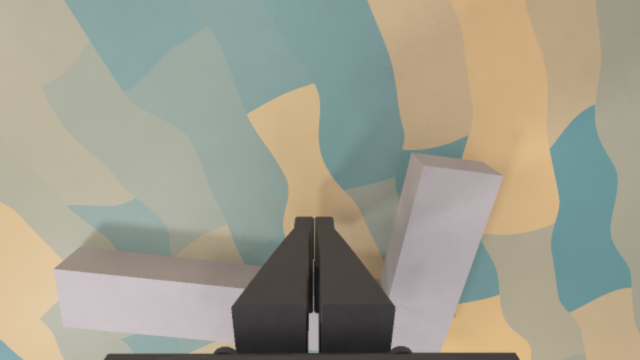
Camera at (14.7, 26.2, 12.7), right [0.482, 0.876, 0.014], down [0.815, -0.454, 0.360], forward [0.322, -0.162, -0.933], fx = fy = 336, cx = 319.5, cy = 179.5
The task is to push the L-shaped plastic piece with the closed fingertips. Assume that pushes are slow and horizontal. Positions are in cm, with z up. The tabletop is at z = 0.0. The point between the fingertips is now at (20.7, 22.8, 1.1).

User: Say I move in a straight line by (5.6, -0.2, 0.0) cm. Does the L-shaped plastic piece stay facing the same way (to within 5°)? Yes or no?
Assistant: No
